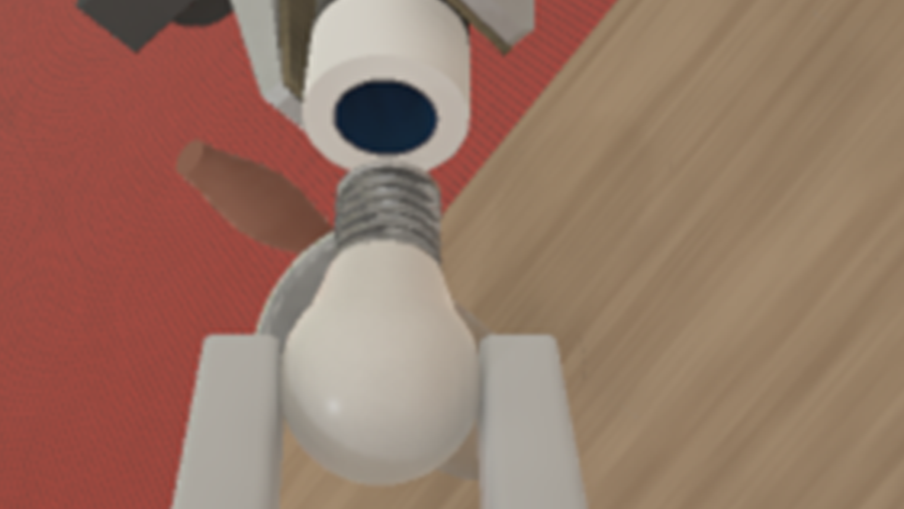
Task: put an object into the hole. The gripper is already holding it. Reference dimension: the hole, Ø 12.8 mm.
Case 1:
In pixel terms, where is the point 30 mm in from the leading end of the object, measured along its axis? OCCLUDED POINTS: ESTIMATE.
(378, 426)
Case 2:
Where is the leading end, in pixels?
(389, 193)
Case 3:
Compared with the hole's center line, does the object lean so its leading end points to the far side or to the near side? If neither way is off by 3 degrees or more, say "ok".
ok
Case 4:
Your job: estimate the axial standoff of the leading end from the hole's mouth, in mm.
14.6 mm
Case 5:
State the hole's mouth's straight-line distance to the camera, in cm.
16.0 cm
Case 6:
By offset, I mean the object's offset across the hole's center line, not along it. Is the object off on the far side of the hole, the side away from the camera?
No
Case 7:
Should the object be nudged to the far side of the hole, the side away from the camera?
Yes
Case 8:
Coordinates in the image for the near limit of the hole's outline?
(387, 78)
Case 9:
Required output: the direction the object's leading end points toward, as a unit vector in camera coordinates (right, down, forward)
[0.04, -0.73, 0.69]
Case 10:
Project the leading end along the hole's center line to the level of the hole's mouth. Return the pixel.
(394, 105)
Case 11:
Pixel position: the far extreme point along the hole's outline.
(382, 156)
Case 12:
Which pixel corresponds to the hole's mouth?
(385, 118)
